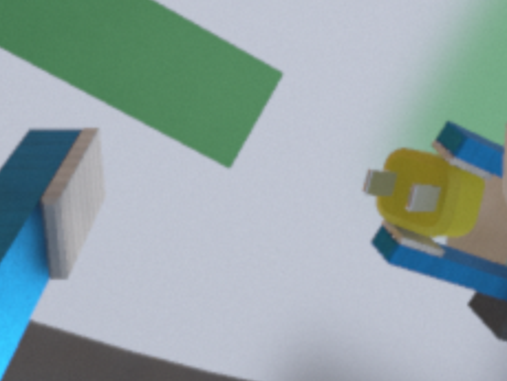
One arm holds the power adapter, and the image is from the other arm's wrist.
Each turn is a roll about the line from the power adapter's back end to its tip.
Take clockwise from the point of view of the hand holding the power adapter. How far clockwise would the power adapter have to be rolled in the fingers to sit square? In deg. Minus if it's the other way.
-19

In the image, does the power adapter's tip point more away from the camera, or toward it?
toward
